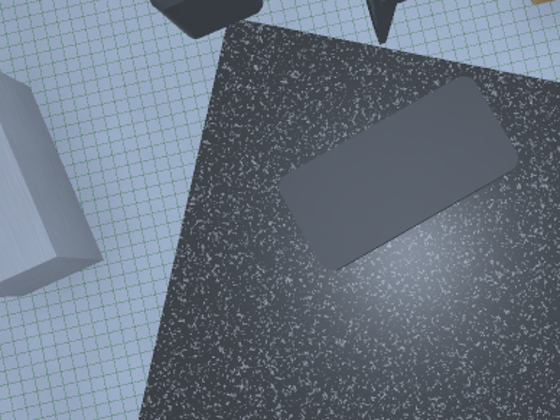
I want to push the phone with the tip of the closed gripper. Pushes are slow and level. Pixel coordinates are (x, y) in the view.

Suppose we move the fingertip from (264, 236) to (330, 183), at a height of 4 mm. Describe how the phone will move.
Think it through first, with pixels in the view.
In the view, it goes mostly right.
The center of mass is at (398, 173).
The push's line passes above the center of mass.
Pushing right, above the center of mass, turns it clockwise.
Answer: It slides, and turns clockwise by about 10° (seen from above).
